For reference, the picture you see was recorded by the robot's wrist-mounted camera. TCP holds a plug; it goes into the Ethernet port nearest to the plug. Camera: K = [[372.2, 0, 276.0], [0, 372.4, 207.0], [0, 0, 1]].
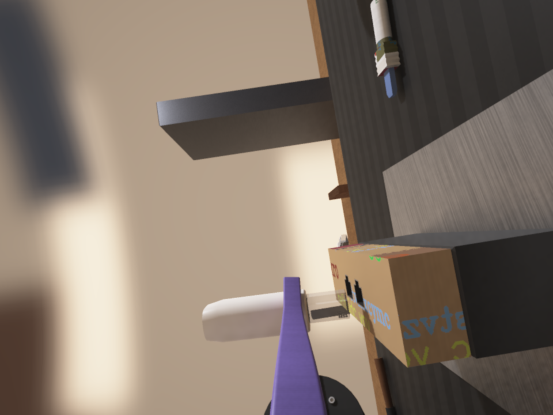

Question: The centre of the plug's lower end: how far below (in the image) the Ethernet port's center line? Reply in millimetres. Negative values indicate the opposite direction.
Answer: 2.7
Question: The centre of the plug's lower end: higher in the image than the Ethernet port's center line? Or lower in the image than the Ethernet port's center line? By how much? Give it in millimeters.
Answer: lower, 2.7 mm
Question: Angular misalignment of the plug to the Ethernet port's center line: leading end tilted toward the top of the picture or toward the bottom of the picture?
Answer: down
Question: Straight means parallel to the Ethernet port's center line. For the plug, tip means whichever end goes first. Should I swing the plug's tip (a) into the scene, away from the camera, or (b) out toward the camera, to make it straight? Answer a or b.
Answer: a
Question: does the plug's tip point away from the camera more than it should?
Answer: no
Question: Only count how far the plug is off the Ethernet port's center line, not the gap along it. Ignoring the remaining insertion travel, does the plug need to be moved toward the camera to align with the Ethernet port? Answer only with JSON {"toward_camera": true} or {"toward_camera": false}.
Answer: {"toward_camera": false}
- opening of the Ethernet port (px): (359, 295)
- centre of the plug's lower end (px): (347, 305)
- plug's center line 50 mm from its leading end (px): (218, 320)
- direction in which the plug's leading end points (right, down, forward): [0.99, -0.15, -0.08]
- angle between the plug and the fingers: 90°
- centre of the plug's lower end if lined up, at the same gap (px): (344, 298)
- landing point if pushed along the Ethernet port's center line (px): (362, 302)
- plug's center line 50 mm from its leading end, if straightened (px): (216, 326)
